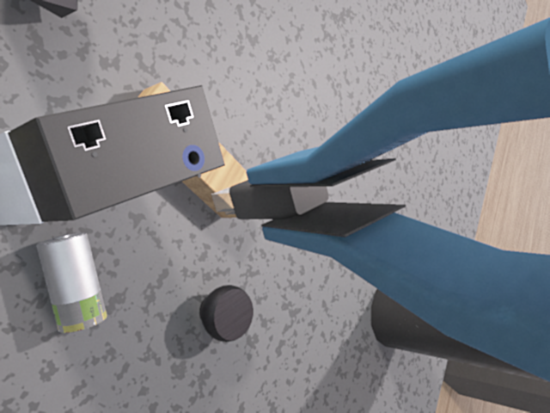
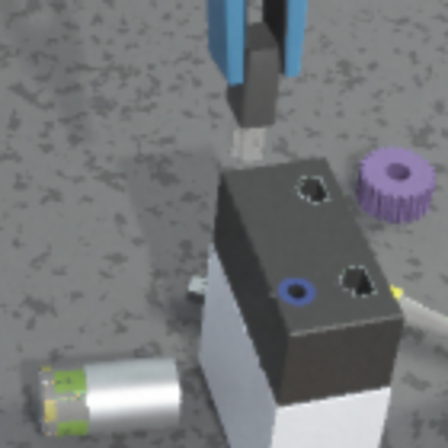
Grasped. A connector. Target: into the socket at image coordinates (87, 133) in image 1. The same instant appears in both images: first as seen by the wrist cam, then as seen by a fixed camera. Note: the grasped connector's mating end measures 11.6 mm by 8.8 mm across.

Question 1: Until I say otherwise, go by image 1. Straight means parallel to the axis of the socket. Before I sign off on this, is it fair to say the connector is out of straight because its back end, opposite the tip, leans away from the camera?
No

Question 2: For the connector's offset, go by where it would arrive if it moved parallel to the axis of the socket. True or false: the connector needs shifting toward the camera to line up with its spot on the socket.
True

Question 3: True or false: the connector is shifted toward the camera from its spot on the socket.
False

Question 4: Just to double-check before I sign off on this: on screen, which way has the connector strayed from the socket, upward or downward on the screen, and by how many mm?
Downward, 33.7 mm

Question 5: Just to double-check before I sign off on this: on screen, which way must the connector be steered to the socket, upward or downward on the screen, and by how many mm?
Upward, 33.7 mm

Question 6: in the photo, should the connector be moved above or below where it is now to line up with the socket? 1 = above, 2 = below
1
